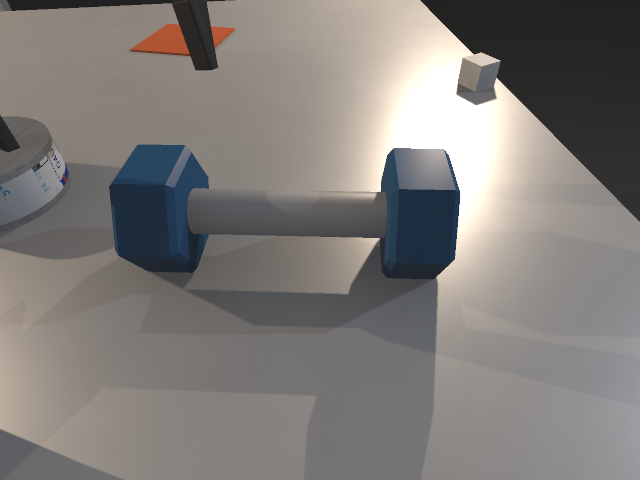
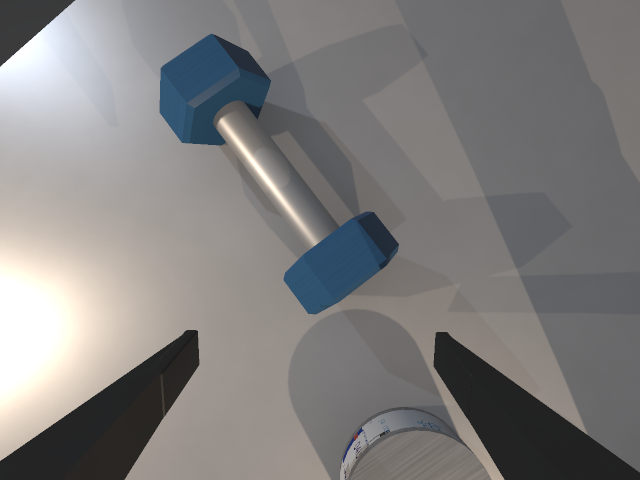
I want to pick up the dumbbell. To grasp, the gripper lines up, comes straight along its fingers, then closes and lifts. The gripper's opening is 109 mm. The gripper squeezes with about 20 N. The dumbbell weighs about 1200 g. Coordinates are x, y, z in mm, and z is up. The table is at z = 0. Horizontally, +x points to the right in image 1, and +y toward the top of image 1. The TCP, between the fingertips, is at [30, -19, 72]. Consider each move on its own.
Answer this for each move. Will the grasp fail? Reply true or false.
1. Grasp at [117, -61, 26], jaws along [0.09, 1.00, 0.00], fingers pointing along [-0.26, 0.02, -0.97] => false
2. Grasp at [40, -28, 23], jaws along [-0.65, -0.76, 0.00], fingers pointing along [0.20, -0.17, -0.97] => true
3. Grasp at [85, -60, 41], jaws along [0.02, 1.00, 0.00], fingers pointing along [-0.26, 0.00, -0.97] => true
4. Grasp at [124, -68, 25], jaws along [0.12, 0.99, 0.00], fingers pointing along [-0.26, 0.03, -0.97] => false
